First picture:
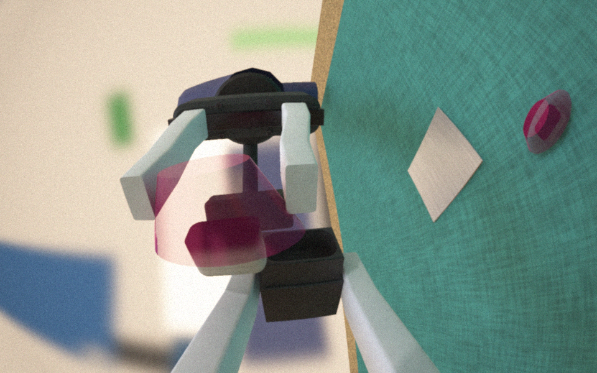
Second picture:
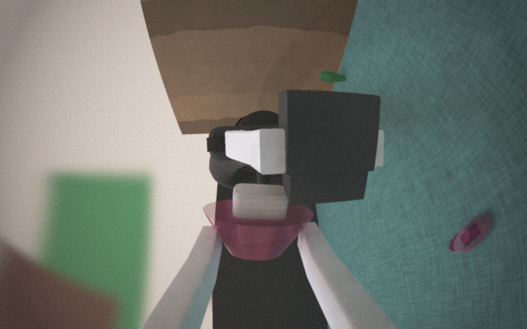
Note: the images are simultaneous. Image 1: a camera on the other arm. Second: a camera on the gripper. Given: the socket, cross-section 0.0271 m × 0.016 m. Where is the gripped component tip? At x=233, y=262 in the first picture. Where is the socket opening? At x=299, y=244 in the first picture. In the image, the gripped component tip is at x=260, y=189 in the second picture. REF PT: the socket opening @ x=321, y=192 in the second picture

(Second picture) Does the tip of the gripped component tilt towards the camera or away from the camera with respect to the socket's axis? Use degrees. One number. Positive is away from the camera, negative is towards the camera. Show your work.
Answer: Tip at x=260, y=189
30 mm back along its center line: x=256, y=243
If it were straight, that would be at x=262, y=243
The difference has a component of 1.0 px towards the camera
At about 1.29 px/mm, that's 1.0 / 1.29 = 0.8 mm
Its rear end leans asin(0.8 / 30) = 2° that way, so its tip points away from the camera
So: +2

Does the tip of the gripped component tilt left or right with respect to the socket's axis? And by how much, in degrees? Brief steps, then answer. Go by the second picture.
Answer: Tip at x=260, y=189
30 mm back along its center line: x=256, y=243
If it were straight, that would be at x=262, y=243
The difference has a component of 5.9 px left
At about 1.98 px/mm, that's 5.9 / 1.98 = 3.0 mm
Its rear end leans asin(3.0 / 30) = 6° that way, so its tip points right
So: Right, 6 degrees

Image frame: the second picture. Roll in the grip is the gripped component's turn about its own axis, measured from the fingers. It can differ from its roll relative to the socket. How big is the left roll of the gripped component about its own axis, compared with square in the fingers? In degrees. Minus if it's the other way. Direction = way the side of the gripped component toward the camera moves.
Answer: -1

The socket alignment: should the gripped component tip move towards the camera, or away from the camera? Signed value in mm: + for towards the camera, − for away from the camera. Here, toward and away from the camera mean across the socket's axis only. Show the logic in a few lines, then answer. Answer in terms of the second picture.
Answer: The second picture: tip at x=260, y=189, socket at x=321, y=192
The first picture: tip at x=233, y=262, socket at x=299, y=244
Let g be the gap along the axis, d the offset away from the second picture's camera, and s the offset to the right in the second picture
s ≈ -25.5 mm
In the second picture it looks 1.4 mm out along the axis: 0.9 g - 0.42 d - 0.07 s = 1.4
In the first picture it looks -22.7 mm across the axis (right is positive): 0.33 d + 0.94 s = -22.7
Solving: g = 1.4 mm, d = 3.8 mm
So: +3.8

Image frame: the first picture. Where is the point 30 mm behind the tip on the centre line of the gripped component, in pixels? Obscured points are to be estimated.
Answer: x=206, y=185

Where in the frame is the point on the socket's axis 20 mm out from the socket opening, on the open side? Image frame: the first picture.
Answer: x=300, y=199

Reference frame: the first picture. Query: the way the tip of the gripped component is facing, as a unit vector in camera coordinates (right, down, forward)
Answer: [0.10, 0.88, 0.47]

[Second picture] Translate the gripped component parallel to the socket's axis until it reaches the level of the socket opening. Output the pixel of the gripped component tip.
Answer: x=260, y=186

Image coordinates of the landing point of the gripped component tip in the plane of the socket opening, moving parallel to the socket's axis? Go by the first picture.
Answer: x=233, y=264
